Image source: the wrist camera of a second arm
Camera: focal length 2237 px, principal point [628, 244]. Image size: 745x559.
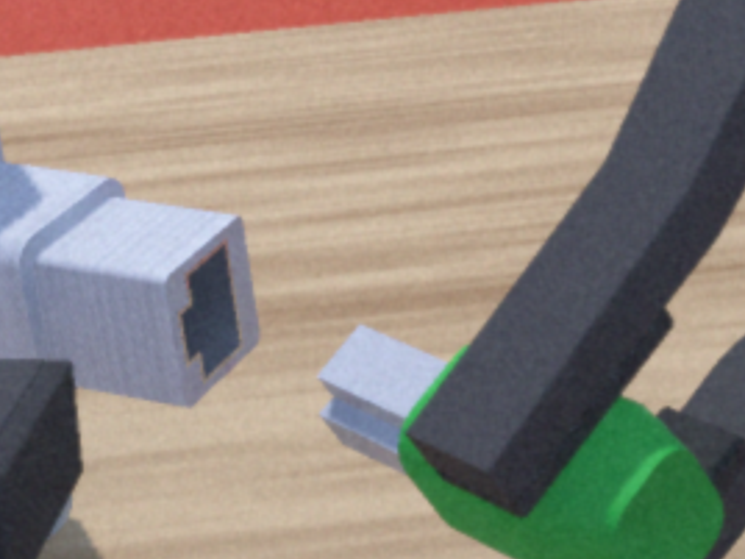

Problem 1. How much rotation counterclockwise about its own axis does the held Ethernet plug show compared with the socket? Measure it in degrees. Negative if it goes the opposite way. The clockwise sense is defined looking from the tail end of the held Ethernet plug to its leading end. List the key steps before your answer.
Across its leading end, its midline runs from [336, 420] to [392, 351]
Matched to the socket, that would run from [329, 404] to [399, 366]
So it's rolled about 26° counterclockwise
=> 26
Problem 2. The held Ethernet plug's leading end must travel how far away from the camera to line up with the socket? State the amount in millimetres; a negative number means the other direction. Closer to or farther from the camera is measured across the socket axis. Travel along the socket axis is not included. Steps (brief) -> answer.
Leading end at [364, 385], socket at [214, 311]
Gap along the axis ≈ 22.3 mm
Pushed straight in, it lands at [168, 350]
Its miss has a component of 38.1 px closer to the camera
Scale that way ≈ 5.23 px/mm
Offset = 38.1 / 5.23 = 7.3 mm
=> 7.3
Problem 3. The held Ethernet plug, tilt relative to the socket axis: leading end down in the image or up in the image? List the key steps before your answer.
Leading end at [364, 385]
30 mm back along its center line: [584, 487]
If it were straight, that would be at [652, 436]
The difference has a component of 59.5 px down in the image
At about 11.17 px/mm, that's 59.5 / 11.17 = 5.3 mm
Its tail end leans asin(5.3 / 30) = 10° that way, so its leading end points up in the image
=> up
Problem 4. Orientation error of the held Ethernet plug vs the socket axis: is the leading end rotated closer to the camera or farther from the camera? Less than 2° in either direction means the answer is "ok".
farther
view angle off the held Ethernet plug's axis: 45°
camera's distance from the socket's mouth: 23.5 cm
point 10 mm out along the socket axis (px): [298, 325]
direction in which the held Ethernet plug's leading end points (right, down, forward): [-0.72, -0.26, 0.64]
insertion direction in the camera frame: [-0.92, -0.13, 0.36]
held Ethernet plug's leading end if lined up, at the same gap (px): [406, 343]
